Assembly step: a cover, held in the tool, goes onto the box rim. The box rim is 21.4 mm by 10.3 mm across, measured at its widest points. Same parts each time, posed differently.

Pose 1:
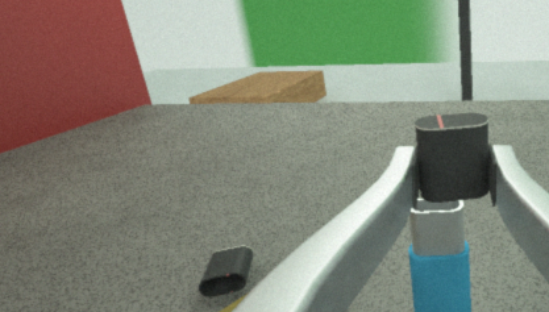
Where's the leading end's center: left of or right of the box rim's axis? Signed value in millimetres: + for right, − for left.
7.4

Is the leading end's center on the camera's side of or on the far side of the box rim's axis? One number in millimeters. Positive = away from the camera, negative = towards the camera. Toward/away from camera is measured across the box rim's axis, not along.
-11.3

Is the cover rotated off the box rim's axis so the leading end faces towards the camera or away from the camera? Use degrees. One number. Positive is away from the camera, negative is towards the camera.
0

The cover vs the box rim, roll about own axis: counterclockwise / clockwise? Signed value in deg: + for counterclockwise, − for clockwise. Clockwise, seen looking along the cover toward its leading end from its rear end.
7
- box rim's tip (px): (435, 204)
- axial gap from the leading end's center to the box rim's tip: 11.5 mm

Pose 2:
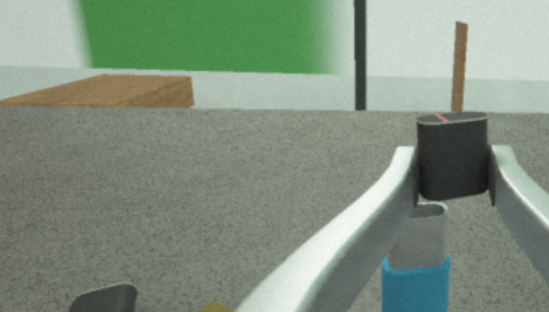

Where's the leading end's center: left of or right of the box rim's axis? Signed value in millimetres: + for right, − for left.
12.4

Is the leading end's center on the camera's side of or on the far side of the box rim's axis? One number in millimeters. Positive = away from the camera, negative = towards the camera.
3.1

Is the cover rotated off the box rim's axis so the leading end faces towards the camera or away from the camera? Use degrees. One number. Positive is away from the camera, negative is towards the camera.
-4

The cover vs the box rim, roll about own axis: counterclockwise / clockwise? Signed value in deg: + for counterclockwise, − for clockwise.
3
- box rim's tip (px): (418, 210)
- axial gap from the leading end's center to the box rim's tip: 6.5 mm

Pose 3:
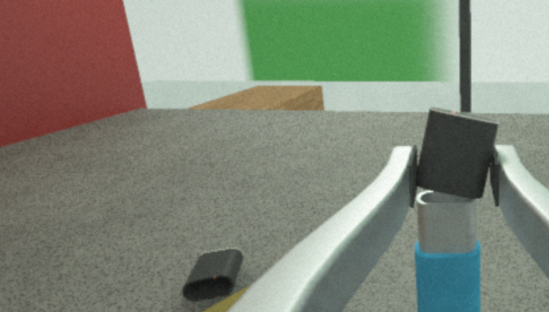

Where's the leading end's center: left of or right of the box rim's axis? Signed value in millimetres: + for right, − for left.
0.8

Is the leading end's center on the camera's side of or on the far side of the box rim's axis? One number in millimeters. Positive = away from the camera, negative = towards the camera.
-3.0

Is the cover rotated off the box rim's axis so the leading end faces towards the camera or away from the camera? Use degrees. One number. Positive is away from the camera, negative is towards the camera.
-12

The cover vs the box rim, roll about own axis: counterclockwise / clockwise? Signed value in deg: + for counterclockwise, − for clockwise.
0
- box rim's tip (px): (446, 197)
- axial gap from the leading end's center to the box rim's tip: 4.4 mm

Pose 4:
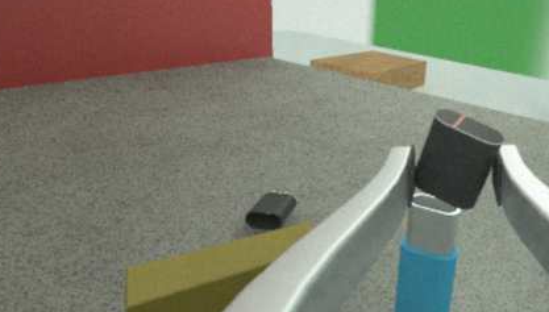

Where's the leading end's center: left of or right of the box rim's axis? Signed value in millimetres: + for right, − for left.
2.7

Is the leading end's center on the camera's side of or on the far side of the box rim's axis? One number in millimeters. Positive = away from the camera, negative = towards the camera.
-15.2

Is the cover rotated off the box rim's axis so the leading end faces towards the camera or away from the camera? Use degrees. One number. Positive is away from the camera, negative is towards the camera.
4

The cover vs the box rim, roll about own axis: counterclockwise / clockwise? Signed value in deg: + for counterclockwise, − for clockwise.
0
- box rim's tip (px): (434, 203)
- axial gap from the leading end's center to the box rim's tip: 14.6 mm

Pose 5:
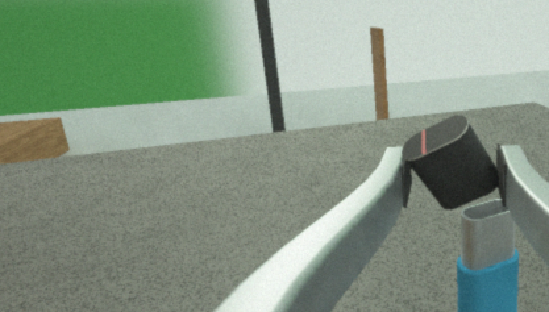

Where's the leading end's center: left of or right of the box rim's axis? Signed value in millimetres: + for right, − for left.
-6.7

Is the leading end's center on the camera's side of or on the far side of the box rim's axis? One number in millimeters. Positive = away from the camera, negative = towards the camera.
1.2

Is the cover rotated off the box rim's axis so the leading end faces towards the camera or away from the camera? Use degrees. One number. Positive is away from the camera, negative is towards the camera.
21

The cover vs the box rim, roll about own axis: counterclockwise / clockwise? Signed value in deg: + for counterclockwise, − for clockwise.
-28
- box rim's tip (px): (488, 209)
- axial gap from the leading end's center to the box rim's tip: 7.2 mm
